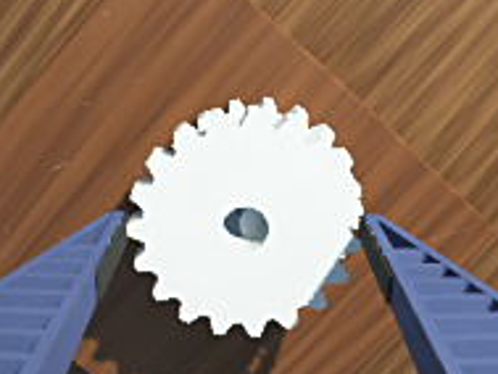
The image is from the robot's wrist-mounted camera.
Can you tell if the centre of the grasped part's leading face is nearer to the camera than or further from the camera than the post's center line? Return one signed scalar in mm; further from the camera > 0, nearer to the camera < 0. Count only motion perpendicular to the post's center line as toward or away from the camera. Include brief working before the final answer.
Leading end at [244, 217], post at [260, 223]
Gap along the axis ≈ 0.4 mm
Pushed straight on, it lands at [244, 216]
Its miss has a component of 8.3 px nearer to the camera
Scale that way ≈ 3.8 px/mm
Offset = 8.3 / 3.8 = 2.2 mm
Answer: -2.2

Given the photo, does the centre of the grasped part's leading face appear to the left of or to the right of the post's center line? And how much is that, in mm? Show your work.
Leading end at [244, 217], post at [260, 223]
Gap along the axis ≈ 0.4 mm
Pushed straight on, it lands at [244, 216]
Its miss has a component of 15.0 px to the left
Scale that way ≈ 3.98 px/mm
Offset = 15.0 / 3.98 = 3.8 mm
Answer: Left, 3.8 mm

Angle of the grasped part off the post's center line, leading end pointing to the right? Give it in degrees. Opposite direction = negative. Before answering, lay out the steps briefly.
Leading end at [244, 217]
10 mm back along its center line: [245, 229]
If it were straight, that would be at [245, 229]
The difference has a component of 0.3 px to the left
At about 4.2 px/mm, that's 0.3 / 4.2 = 0.1 mm
Its rear end leans asin(0.1 / 10) = 1° that way, so its leading end points to the right
Answer: 1

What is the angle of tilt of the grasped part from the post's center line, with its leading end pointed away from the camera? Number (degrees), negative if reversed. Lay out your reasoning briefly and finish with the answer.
If it were straight, the grasped part would be seen about 17° from end-on
It's seen about 17° from end-on
Its rear end leans 17 - 17 = 0°
Answer: 0

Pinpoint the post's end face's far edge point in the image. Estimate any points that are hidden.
[262, 242]

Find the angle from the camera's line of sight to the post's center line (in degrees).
17 degrees

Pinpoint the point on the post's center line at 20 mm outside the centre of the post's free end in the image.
[264, 249]
